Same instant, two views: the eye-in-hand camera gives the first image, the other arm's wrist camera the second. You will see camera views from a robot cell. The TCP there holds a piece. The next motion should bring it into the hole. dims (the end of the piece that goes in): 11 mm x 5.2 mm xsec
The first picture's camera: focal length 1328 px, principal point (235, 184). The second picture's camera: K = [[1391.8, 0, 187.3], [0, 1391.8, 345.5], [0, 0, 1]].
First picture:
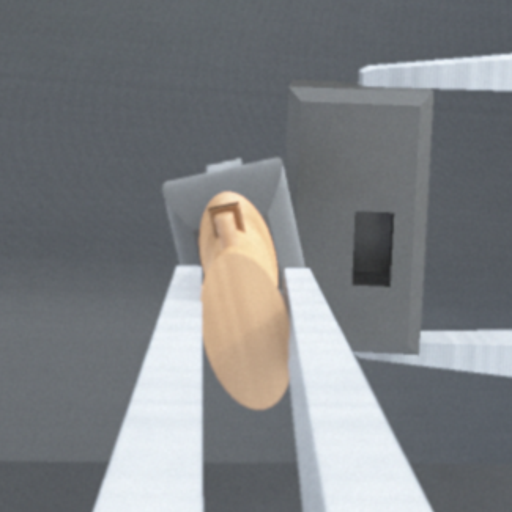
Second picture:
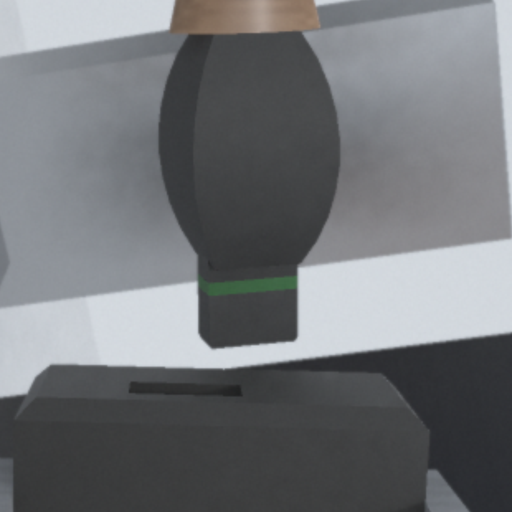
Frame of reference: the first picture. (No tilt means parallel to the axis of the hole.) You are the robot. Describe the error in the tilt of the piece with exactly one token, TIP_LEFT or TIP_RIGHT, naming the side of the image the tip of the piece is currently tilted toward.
TIP_LEFT
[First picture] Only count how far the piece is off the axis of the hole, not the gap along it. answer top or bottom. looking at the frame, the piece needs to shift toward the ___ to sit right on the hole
bottom
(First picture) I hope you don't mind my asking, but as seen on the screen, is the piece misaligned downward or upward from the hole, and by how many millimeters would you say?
Upward, 8 mm
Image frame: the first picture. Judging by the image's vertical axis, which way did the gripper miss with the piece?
Up
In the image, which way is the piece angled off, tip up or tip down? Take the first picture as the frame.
Tip up
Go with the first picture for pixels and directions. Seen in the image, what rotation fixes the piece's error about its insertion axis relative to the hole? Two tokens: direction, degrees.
clockwise 14
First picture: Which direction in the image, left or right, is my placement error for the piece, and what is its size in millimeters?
Left, 22 mm
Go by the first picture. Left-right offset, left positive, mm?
22 mm
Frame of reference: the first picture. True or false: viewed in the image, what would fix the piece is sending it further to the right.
True
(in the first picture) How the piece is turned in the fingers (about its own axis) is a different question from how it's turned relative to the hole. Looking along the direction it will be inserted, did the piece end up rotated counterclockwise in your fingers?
Yes
